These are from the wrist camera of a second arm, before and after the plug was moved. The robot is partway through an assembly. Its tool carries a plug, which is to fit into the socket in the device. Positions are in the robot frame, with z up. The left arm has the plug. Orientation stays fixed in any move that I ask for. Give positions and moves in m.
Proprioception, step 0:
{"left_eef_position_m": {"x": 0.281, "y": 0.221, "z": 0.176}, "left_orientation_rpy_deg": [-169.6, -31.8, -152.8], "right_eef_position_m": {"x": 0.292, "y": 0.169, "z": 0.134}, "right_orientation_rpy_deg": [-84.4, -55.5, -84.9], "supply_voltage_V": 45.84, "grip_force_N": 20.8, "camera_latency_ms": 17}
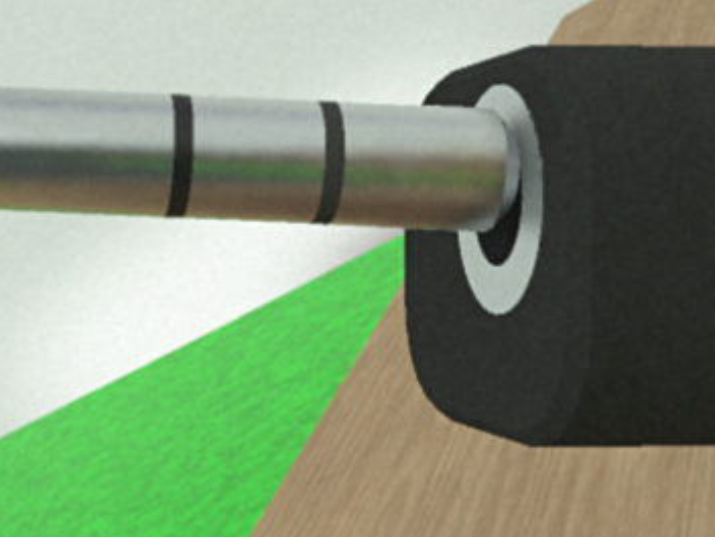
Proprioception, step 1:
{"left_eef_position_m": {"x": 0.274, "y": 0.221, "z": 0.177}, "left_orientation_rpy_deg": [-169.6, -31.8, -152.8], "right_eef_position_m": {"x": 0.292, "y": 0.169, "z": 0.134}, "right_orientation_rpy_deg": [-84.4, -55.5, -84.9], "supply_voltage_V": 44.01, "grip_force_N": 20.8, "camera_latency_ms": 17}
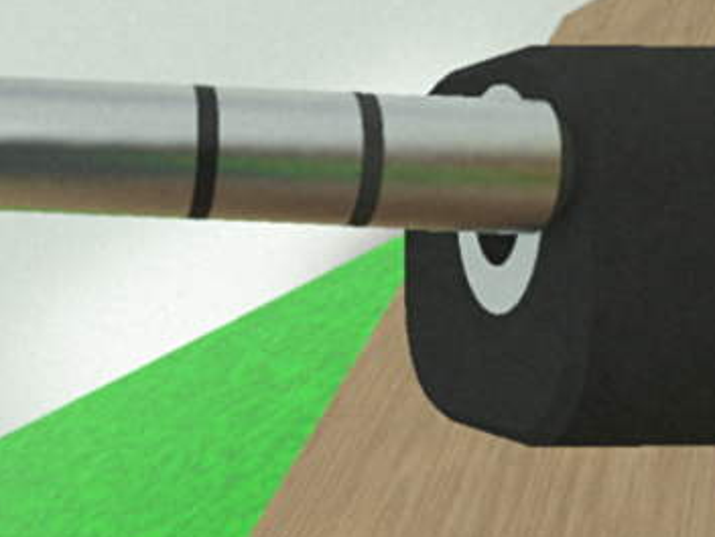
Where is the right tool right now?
{"x": 0.292, "y": 0.169, "z": 0.134}

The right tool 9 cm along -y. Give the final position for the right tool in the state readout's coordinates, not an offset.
{"x": 0.292, "y": 0.079, "z": 0.134}

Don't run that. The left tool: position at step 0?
{"x": 0.281, "y": 0.221, "z": 0.176}
